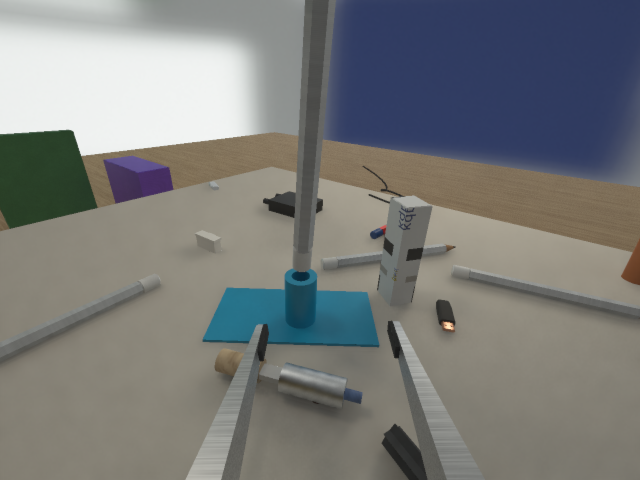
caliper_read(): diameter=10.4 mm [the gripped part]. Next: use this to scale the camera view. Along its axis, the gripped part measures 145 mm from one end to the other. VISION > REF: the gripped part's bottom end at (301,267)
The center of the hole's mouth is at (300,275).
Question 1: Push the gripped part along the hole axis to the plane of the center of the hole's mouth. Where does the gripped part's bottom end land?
(301,296)
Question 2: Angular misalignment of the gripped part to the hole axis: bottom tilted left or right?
Left
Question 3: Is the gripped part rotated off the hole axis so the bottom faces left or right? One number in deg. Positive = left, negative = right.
3
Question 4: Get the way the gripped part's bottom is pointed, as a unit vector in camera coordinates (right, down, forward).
[-0.09, 0.82, 0.56]
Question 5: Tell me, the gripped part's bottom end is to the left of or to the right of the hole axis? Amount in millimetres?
0 mm
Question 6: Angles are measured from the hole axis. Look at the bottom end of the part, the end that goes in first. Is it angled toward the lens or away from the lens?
away
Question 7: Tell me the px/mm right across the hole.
1.5
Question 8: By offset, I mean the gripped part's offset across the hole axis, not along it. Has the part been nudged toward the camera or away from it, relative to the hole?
Toward it
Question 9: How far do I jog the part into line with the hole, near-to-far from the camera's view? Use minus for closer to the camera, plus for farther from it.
+21 mm
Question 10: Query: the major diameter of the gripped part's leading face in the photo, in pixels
15 px
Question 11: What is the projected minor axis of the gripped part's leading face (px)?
10 px
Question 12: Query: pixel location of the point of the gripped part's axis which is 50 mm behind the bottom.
(307,184)
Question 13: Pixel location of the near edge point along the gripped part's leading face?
(301,272)
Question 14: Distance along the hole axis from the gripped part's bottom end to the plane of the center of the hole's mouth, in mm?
20 mm
